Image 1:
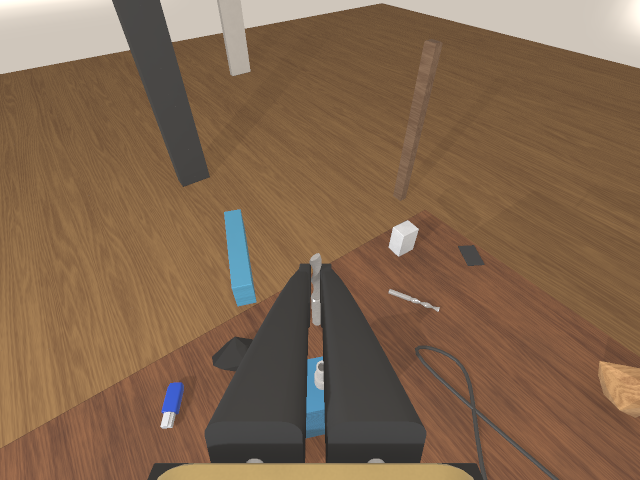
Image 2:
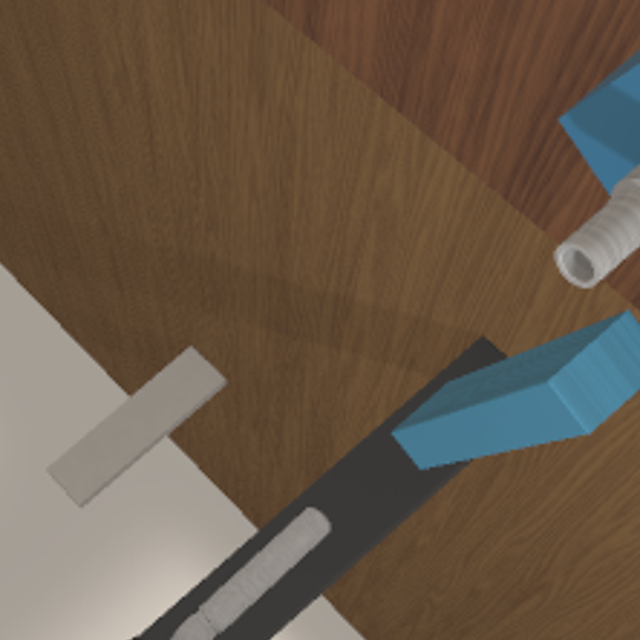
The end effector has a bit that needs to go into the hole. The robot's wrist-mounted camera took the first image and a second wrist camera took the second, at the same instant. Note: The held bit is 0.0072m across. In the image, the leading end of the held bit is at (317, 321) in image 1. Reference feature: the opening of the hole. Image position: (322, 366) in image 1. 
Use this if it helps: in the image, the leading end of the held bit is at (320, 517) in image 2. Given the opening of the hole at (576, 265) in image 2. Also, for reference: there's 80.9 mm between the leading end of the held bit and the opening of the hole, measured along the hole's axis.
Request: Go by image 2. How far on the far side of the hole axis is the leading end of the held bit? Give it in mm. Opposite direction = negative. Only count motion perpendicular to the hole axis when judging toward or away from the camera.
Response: 1
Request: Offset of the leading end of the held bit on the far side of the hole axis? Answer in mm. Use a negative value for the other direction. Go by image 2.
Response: 1
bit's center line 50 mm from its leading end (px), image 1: (316, 282)
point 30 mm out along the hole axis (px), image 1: (323, 351)
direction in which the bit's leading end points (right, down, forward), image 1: [0.02, 0.66, 0.75]
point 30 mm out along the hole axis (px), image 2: (478, 351)
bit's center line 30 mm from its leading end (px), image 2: (221, 610)
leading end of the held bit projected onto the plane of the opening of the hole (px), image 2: (588, 283)
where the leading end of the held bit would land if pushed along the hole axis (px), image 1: (317, 367)
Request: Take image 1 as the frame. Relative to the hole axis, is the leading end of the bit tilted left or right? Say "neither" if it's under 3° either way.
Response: neither
